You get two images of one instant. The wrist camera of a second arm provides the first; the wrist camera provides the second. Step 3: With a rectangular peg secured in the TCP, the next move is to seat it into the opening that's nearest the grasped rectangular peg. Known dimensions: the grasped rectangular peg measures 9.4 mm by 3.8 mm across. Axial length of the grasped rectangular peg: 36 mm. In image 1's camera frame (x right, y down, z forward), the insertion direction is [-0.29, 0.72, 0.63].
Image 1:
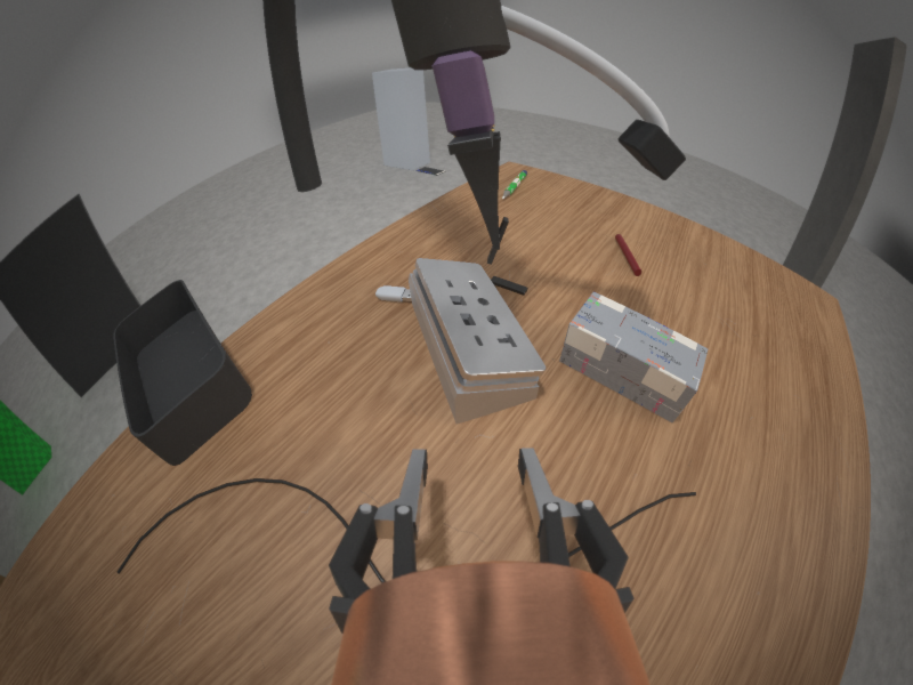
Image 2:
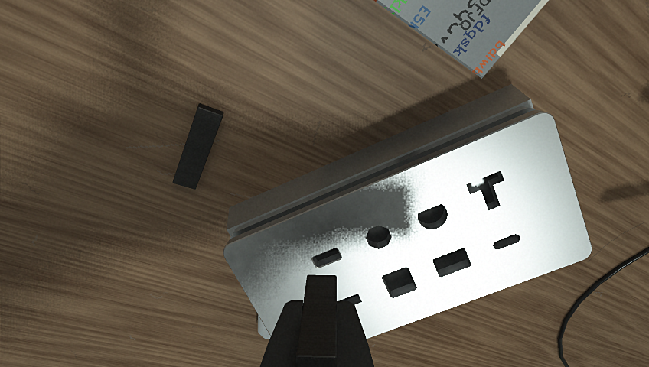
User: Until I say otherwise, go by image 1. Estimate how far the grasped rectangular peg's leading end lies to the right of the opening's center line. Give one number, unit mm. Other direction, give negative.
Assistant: 4.6
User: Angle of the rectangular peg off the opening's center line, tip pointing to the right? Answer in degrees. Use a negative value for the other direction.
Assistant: 0
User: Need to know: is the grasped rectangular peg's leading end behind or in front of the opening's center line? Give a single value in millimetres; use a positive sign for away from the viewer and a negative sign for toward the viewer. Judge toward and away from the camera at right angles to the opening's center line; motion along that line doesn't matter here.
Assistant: 1.7
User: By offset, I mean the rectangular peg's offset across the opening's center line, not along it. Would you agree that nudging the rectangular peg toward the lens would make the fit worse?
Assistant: No
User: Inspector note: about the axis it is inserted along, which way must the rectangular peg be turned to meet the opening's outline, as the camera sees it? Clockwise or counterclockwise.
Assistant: counterclockwise
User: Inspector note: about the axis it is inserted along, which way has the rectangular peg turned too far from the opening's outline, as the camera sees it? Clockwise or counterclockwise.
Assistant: clockwise
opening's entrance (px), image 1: (473, 285)
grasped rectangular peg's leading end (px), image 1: (489, 261)
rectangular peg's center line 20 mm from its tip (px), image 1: (498, 238)
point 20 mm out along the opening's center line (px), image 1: (481, 263)
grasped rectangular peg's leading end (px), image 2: (321, 279)
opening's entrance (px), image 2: (326, 258)
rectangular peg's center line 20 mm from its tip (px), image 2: (319, 319)
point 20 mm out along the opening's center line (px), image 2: (325, 287)
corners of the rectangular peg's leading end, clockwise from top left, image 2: (306, 274), (336, 274), (336, 285), (306, 284)
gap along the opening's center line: 23.4 mm
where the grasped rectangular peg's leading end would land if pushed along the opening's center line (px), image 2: (323, 246)
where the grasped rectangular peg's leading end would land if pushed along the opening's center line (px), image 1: (479, 286)
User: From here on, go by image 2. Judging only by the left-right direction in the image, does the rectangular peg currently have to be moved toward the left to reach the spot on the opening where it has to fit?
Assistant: No
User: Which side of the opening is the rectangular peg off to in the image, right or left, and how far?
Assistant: Left, 1.3 mm
